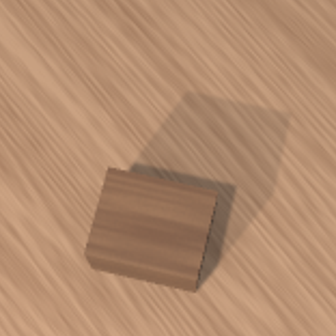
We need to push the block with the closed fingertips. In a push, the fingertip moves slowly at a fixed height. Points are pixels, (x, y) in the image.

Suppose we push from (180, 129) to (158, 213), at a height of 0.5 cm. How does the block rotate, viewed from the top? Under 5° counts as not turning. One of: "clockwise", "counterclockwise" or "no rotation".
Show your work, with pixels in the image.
In the image, it goes mostly down.
The center of mass is at (152, 231). Projected to the push's height, it's at (153, 235).
The push's line passes through the center of mass.
Pushing down, through the center of mass, slides it with almost no turn.
Answer: no rotation
